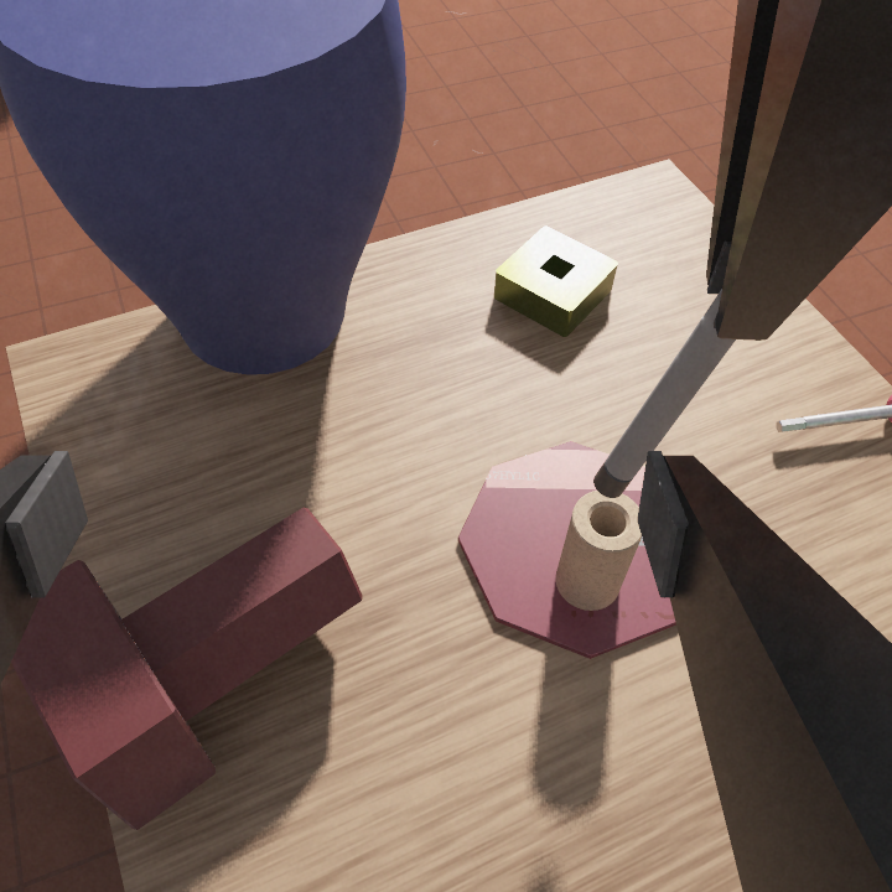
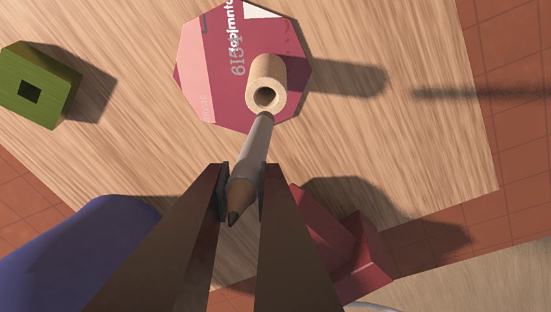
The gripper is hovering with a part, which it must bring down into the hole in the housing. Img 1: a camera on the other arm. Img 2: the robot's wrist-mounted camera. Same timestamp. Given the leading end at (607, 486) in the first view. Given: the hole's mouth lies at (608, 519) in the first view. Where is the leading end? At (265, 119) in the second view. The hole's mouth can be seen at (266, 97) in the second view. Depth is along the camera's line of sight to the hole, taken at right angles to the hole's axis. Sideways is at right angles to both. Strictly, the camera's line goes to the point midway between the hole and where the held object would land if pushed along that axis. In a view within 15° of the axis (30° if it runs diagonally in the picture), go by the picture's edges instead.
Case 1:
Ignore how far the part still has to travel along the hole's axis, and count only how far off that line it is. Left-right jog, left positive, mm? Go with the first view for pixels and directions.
-3.5 mm
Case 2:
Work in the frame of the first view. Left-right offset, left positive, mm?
3.5 mm
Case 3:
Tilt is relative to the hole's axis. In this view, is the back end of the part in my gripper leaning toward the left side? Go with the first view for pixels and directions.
No
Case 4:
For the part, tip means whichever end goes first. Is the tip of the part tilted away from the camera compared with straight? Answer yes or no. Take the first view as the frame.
no
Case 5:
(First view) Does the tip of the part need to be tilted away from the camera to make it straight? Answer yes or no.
yes
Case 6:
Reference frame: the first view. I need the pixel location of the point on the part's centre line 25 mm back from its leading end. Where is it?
(643, 434)
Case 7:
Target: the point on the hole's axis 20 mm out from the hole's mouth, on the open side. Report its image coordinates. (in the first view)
(620, 483)
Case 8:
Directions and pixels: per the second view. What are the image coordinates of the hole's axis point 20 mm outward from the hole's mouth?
(264, 114)
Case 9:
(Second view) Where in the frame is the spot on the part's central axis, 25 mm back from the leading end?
(260, 133)
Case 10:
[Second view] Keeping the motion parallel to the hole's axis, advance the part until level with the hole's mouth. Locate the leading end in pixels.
(266, 104)
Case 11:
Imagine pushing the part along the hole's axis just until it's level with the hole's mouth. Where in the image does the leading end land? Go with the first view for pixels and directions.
(596, 519)
